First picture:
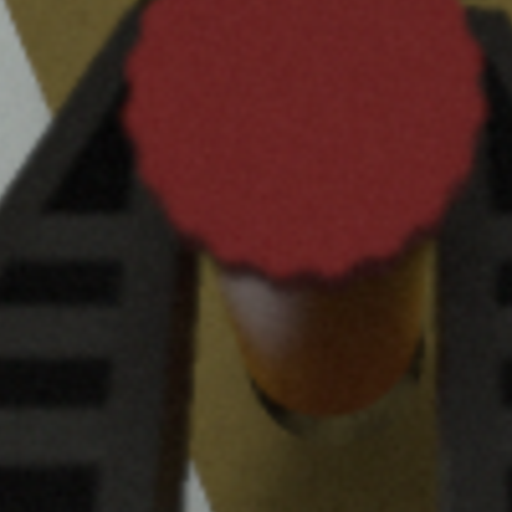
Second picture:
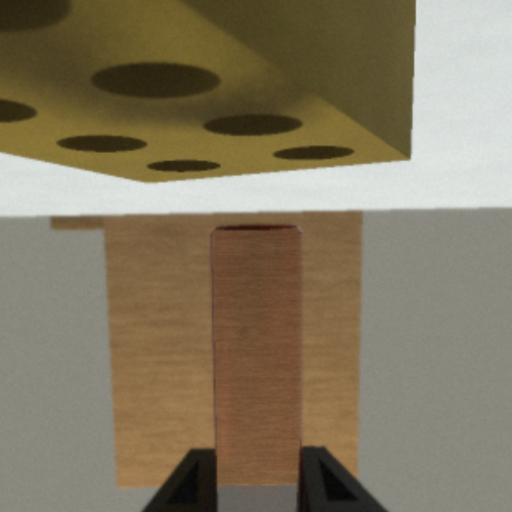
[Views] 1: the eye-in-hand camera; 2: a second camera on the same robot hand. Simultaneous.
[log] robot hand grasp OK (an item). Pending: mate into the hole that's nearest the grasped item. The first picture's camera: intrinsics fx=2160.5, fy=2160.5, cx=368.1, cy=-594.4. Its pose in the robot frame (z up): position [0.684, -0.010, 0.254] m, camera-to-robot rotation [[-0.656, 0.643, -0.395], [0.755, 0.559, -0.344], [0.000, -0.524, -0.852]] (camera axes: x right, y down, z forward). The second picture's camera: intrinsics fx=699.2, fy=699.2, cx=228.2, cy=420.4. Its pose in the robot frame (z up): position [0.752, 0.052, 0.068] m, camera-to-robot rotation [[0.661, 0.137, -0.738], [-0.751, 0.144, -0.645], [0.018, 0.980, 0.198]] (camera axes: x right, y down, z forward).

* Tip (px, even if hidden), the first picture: x=327, y=317
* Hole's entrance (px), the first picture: x=334, y=346
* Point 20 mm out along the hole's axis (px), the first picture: x=331, y=309
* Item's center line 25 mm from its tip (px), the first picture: x=322, y=262
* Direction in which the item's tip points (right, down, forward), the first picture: [0.00, 0.52, 0.85]
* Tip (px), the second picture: x=256, y=227
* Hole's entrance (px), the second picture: x=252, y=125
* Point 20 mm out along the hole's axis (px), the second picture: x=254, y=252
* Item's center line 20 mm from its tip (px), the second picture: x=257, y=347
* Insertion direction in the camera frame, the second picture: [-0.02, -0.98, -0.20]
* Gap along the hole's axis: 15.9 mm
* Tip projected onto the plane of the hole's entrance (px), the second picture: x=255, y=125
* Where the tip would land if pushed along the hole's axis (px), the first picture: x=330, y=346
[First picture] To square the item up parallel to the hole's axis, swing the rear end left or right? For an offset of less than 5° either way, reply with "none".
none
